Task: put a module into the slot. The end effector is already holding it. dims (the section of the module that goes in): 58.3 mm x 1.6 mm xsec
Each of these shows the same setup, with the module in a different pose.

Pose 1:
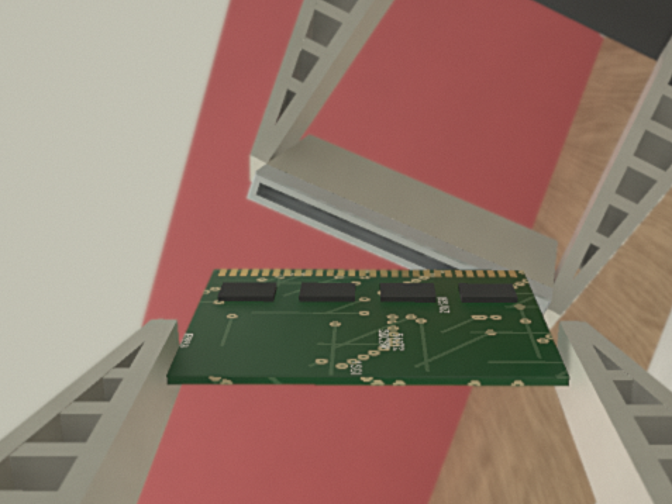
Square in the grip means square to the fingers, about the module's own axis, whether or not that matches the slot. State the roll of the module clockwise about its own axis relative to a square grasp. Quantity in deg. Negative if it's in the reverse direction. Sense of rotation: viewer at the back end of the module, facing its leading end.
0.0
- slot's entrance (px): (396, 248)
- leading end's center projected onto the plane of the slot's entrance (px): (376, 260)
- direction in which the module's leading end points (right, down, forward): [0.00, -0.40, 0.92]

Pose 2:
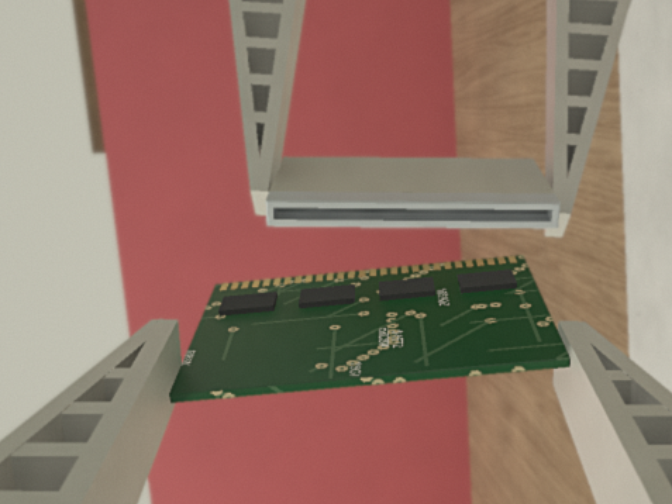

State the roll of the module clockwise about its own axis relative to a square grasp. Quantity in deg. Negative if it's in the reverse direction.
-6.1
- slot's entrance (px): (412, 214)
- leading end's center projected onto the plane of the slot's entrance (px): (370, 229)
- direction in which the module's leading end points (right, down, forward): [0.00, -0.40, 0.92]

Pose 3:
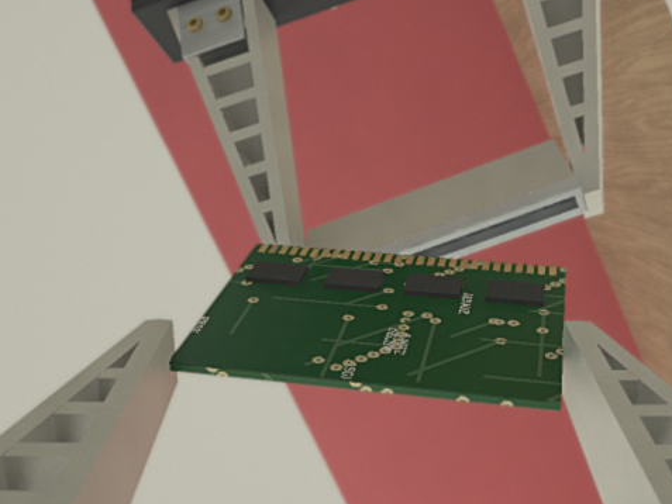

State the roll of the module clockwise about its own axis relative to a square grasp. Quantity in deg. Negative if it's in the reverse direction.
-0.5
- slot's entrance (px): (435, 252)
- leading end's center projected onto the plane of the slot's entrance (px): (407, 231)
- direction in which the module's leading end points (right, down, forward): [0.19, -0.48, 0.86]

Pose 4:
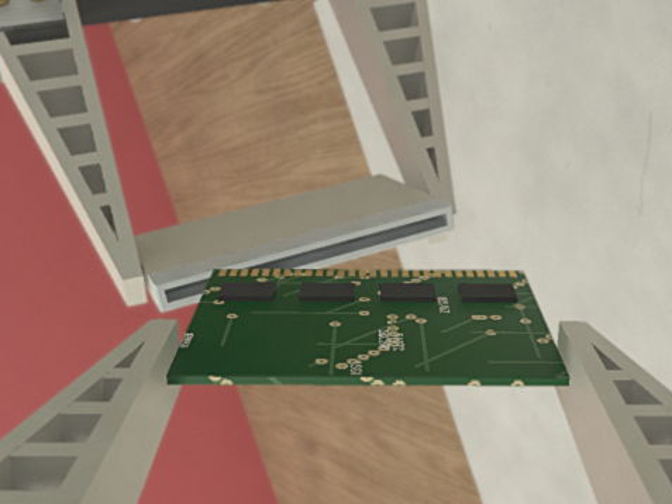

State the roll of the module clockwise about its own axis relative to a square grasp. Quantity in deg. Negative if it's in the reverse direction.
0.0
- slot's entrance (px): (312, 256)
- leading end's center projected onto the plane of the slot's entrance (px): (345, 257)
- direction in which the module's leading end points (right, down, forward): [0.00, -0.40, 0.92]

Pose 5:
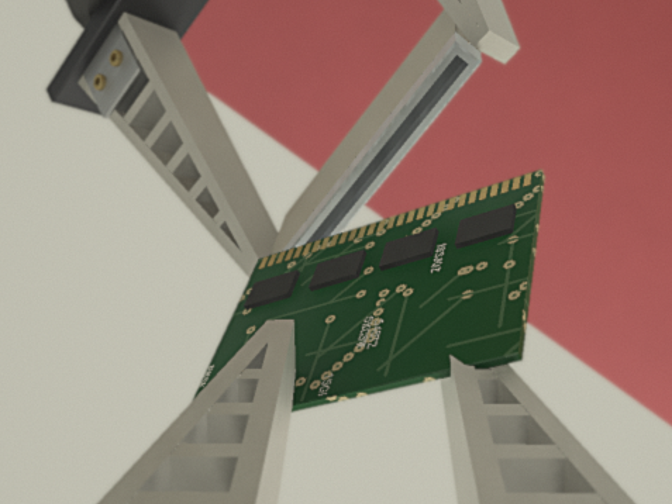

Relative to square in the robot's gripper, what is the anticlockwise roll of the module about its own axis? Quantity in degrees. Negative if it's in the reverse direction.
28.3
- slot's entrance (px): (360, 186)
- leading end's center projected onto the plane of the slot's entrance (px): (393, 206)
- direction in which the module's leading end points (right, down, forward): [0.20, -0.67, 0.72]

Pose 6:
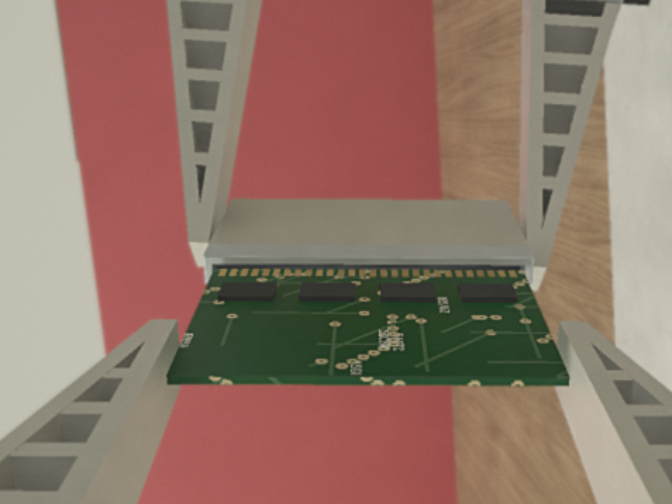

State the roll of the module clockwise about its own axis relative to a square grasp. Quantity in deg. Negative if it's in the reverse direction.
0.0
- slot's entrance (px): (368, 271)
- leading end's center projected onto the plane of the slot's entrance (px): (368, 271)
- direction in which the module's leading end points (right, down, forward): [0.00, -0.40, 0.92]

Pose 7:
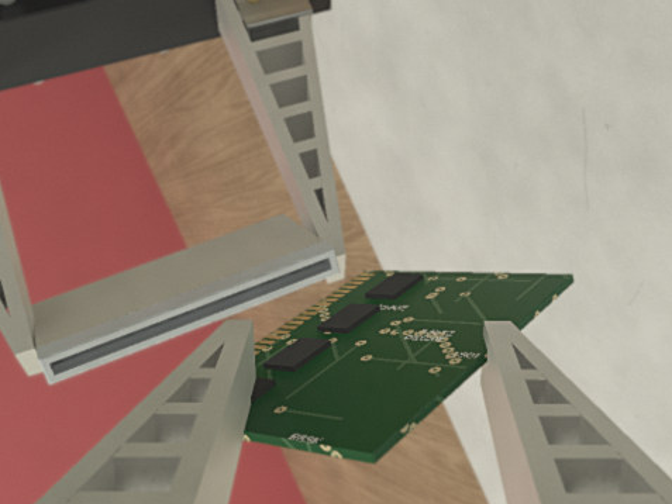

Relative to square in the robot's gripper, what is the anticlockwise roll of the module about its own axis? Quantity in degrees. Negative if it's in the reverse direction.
22.1
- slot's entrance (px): (196, 314)
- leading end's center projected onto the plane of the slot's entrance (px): (236, 298)
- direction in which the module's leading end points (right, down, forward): [-0.78, -0.06, 0.62]

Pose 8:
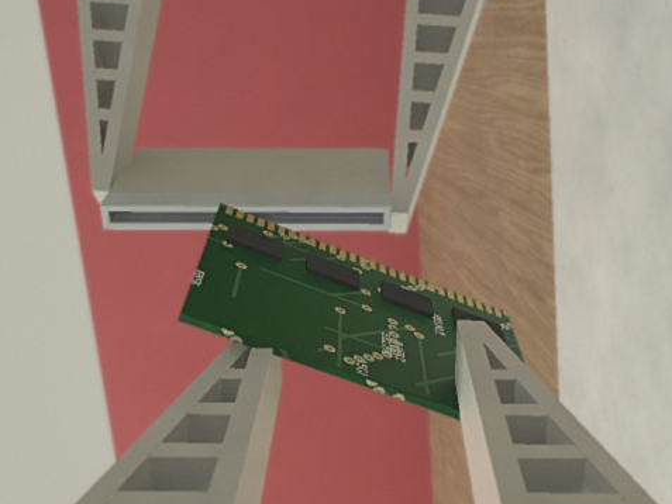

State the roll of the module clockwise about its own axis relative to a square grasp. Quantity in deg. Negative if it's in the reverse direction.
22.6
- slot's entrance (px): (246, 217)
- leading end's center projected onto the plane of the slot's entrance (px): (367, 206)
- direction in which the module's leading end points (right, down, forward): [-0.02, -0.46, 0.89]
